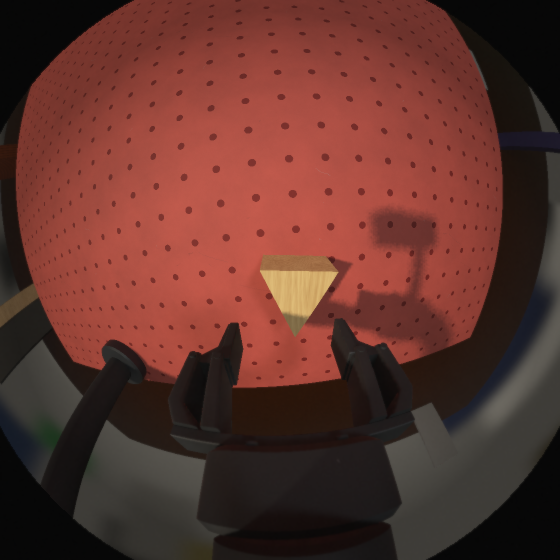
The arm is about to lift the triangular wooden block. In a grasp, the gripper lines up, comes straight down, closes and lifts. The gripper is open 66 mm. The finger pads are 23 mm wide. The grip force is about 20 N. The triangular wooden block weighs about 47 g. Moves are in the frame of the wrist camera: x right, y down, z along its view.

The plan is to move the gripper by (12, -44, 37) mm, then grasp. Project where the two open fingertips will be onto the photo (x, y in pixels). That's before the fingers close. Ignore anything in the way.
(262, 276) and (335, 274)

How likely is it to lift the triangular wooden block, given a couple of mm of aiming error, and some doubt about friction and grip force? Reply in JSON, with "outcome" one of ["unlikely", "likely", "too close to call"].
{"outcome": "too close to call"}
